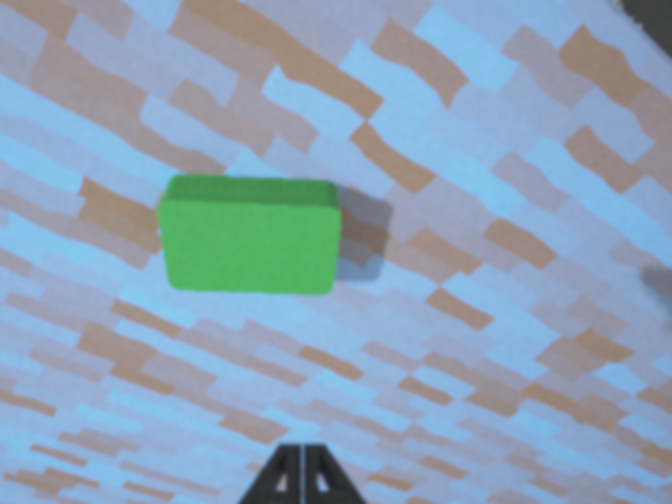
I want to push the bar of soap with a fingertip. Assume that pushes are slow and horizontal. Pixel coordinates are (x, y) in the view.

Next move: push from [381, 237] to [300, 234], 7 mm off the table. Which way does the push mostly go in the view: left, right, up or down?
left

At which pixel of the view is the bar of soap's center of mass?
[252, 236]

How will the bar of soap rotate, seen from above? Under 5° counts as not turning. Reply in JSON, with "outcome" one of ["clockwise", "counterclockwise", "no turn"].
{"outcome": "no turn"}
